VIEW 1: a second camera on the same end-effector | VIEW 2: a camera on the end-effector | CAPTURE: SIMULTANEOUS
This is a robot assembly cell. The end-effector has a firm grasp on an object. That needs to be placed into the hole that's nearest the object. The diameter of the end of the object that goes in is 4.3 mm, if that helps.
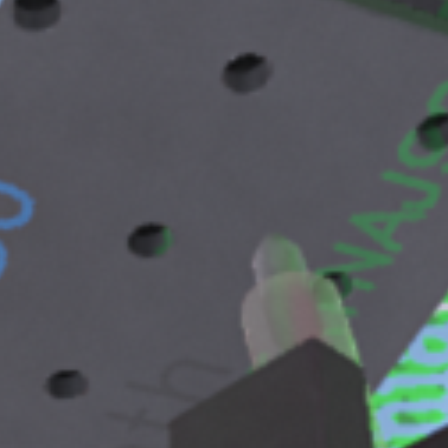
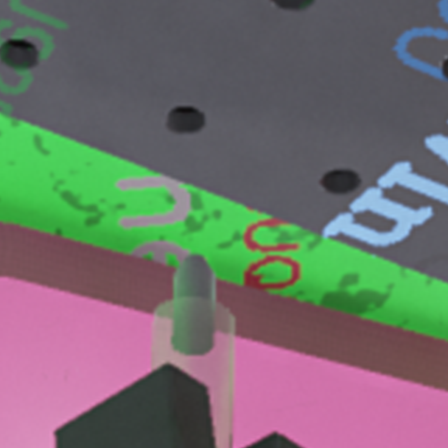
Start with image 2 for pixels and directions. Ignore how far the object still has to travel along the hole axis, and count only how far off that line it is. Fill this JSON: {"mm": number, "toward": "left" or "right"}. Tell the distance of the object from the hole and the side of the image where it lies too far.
{"mm": 1.6, "toward": "right"}
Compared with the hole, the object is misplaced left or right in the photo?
Right
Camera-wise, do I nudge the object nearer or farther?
farther
